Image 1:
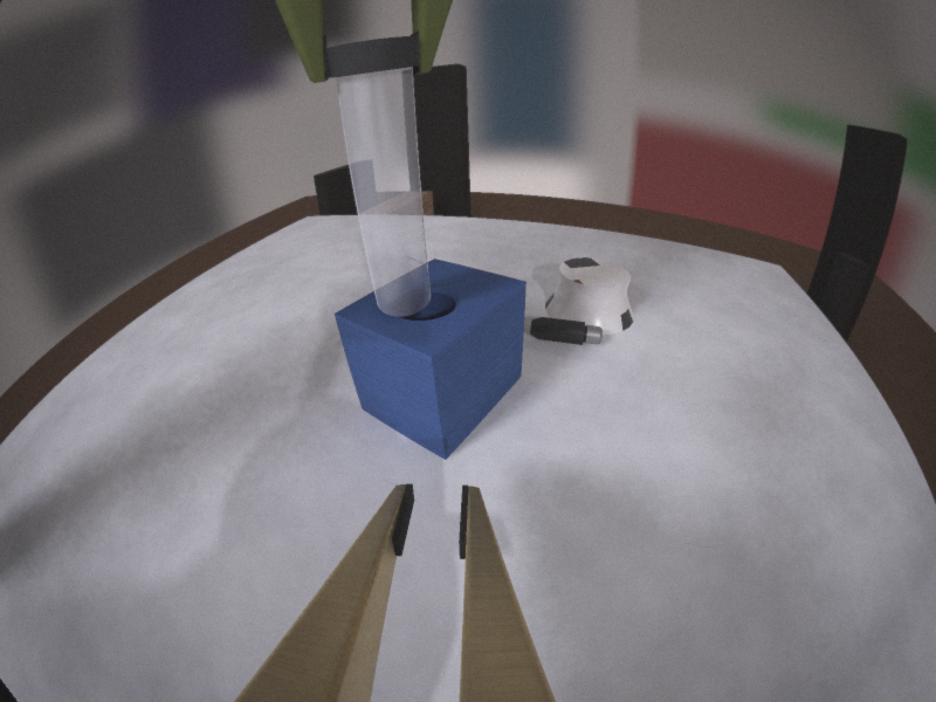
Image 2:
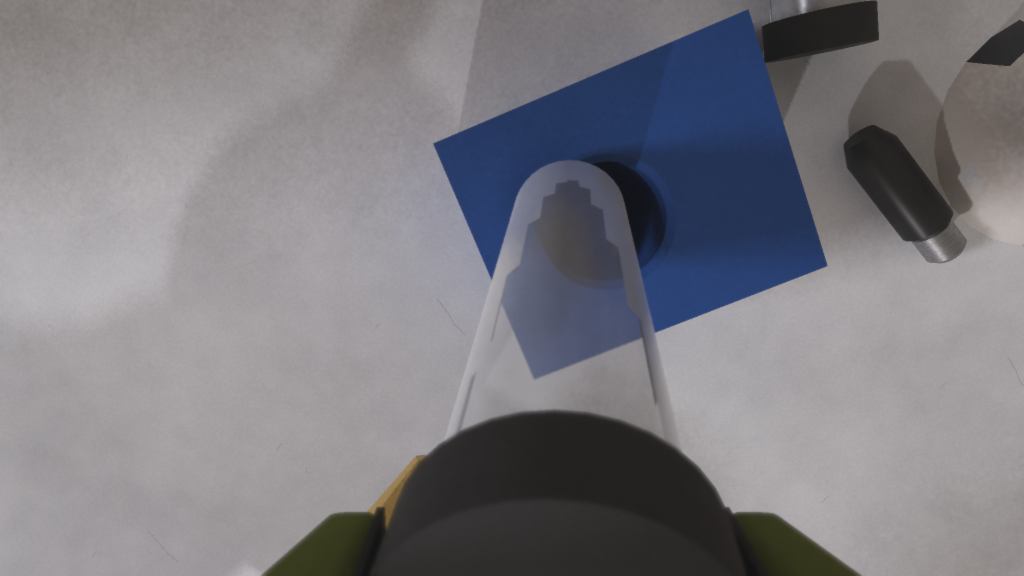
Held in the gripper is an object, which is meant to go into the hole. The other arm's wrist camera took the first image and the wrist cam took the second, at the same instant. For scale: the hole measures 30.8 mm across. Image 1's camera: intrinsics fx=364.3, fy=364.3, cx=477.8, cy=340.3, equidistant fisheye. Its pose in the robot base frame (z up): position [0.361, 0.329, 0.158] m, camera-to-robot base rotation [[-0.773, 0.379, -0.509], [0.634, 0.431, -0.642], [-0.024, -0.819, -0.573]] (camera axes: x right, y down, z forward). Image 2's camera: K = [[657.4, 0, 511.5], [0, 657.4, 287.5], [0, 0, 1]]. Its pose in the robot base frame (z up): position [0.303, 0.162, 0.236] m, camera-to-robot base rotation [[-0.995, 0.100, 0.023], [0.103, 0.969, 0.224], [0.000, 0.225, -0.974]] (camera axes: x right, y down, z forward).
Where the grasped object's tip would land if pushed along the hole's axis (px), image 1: (405, 306)

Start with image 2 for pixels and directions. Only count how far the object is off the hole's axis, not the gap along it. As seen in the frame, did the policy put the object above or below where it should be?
Above

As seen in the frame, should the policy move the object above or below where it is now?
Below

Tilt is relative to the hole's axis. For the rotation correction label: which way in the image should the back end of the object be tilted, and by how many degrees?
Right, 5°

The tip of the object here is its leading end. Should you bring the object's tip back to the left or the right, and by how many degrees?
The left, 5°

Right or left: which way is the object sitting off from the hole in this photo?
left

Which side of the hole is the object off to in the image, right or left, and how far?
Left, 10.3 mm
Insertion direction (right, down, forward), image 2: [0.00, -0.23, 0.97]
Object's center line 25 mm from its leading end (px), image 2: (568, 249)
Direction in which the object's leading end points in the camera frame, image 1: [-0.01, 0.68, 0.73]
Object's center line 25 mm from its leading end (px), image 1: (397, 257)

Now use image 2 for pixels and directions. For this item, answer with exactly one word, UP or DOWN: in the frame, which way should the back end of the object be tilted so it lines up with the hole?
UP

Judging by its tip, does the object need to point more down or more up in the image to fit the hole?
down
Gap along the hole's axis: 4.1 mm
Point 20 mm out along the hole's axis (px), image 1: (421, 266)
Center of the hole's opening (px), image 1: (425, 302)
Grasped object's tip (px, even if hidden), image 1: (404, 299)
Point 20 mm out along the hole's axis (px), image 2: (620, 234)
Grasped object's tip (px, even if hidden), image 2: (569, 214)
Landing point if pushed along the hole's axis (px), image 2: (567, 212)
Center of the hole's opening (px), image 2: (608, 223)
